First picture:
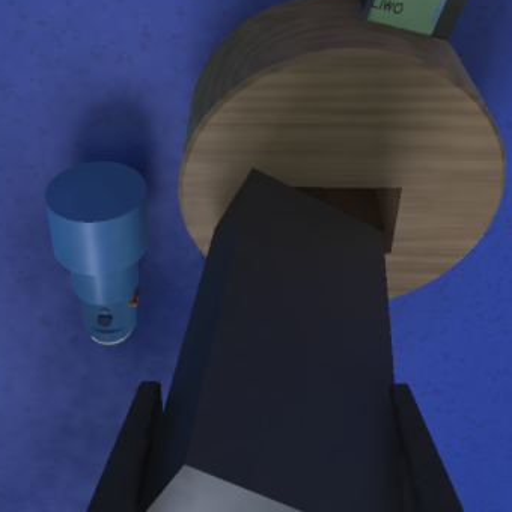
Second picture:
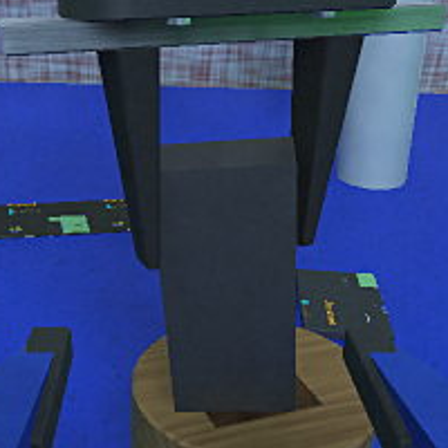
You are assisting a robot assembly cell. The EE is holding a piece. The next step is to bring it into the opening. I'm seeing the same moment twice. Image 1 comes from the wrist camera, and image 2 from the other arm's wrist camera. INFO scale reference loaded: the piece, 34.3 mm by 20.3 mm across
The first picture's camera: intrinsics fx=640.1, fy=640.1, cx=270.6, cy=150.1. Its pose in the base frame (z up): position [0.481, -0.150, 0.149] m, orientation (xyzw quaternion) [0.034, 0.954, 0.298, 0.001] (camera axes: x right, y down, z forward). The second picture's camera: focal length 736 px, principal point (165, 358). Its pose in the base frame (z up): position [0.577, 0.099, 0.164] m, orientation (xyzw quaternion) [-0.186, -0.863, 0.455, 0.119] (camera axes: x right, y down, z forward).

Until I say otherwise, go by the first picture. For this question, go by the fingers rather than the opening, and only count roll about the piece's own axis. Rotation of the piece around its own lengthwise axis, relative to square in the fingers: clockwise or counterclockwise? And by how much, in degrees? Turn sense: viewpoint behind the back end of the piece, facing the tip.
clockwise, 26.8°
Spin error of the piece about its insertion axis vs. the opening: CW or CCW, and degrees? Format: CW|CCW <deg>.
CW 26.6
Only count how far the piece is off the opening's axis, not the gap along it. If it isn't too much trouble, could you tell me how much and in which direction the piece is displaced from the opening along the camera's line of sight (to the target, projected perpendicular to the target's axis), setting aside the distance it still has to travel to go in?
1.1 mm toward the camera
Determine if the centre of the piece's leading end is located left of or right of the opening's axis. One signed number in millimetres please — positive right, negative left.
-6.5
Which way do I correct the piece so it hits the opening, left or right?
right
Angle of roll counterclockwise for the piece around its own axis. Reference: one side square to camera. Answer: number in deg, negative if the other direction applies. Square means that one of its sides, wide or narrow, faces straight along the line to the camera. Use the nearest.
-24.4
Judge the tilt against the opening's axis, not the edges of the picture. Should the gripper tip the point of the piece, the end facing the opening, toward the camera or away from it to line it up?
Toward the camera
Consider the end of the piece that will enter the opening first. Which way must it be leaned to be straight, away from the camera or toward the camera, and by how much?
Toward the camera, 4.0°
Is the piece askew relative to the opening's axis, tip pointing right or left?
right
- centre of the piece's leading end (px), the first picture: (297, 230)
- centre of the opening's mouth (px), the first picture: (324, 221)
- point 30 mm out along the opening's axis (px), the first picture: (336, 319)
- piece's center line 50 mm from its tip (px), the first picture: (278, 413)
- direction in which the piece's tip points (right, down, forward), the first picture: [0.10, -0.52, 0.85]
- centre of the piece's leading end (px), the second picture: (235, 390)
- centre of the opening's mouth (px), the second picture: (254, 395)
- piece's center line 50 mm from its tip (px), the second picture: (227, 233)
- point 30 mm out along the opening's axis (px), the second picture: (265, 308)
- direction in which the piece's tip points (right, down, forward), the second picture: [0.09, 0.83, 0.55]
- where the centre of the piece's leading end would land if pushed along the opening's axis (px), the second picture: (234, 399)
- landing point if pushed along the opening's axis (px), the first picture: (296, 220)
